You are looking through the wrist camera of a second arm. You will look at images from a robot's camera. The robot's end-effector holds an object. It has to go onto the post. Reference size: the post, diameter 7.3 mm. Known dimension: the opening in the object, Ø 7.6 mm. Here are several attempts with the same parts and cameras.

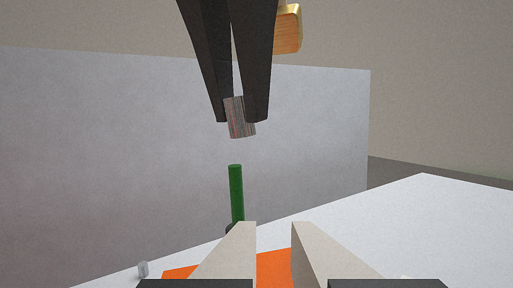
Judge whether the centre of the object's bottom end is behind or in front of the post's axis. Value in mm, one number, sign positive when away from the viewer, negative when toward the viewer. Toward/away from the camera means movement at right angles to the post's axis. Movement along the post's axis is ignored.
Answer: 3

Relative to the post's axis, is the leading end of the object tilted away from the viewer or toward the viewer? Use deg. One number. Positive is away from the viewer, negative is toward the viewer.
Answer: 1

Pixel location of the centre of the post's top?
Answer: (234, 165)

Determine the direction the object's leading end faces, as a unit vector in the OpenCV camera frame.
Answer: [0.16, 0.97, 0.18]

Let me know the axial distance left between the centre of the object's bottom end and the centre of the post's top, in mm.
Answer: 16

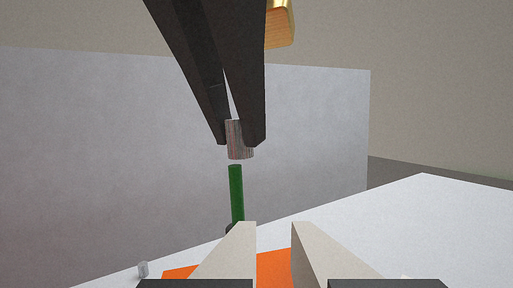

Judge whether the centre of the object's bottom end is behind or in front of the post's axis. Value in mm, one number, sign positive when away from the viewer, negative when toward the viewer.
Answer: 3

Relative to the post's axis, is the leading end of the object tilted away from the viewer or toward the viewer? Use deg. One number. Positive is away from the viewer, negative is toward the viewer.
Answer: 0

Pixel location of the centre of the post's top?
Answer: (234, 165)

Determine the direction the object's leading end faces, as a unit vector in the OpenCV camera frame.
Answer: [0.07, 0.99, 0.15]

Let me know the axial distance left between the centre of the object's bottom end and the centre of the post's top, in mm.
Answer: 4

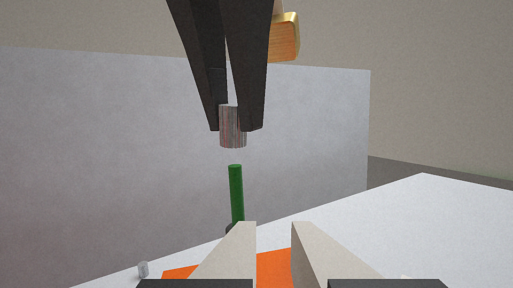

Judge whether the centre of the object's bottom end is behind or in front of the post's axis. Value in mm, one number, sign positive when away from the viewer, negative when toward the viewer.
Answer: 0

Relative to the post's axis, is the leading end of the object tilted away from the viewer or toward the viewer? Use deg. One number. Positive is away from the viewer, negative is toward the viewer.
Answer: 7

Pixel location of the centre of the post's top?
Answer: (234, 165)

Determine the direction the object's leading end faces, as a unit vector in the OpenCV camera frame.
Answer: [-0.02, 0.96, 0.27]

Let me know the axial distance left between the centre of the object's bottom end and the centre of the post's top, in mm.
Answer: 11

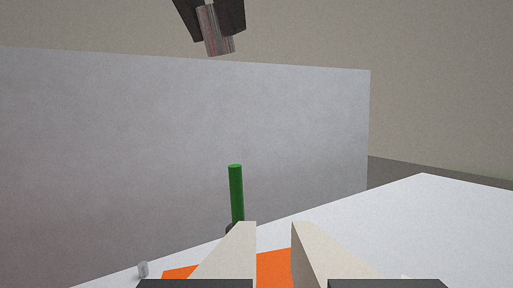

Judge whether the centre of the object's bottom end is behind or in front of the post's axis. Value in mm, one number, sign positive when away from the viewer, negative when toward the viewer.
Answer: 2

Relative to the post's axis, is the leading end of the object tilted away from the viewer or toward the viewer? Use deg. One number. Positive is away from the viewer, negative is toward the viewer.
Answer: 18

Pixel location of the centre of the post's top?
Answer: (234, 165)

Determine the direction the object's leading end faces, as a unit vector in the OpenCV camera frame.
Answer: [0.17, 0.87, 0.47]

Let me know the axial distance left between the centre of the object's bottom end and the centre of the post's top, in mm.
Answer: 58

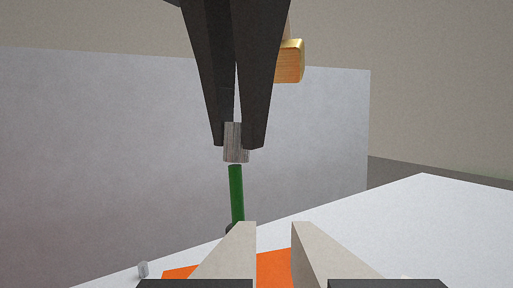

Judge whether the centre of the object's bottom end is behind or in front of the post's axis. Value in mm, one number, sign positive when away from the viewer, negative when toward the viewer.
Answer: 1

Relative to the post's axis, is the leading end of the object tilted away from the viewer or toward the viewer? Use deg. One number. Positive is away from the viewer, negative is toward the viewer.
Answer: -5

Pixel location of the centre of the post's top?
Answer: (234, 165)

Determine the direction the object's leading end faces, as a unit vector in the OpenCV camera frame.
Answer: [-0.06, 1.00, 0.05]

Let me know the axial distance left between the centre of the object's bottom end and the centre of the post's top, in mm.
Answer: 2
